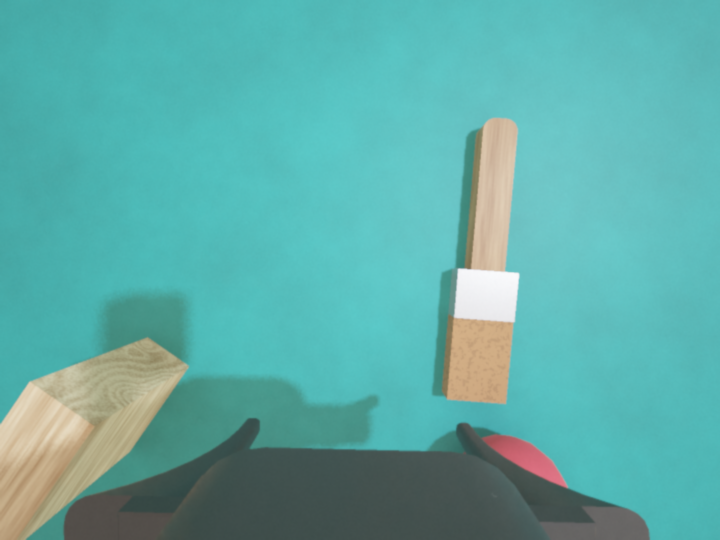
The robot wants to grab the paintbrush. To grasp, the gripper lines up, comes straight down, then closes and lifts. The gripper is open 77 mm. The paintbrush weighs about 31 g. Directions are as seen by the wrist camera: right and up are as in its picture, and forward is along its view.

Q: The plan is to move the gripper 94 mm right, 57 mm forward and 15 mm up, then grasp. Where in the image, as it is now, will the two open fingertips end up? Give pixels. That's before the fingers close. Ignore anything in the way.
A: (457, 353) and (596, 356)

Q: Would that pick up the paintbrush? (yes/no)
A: no
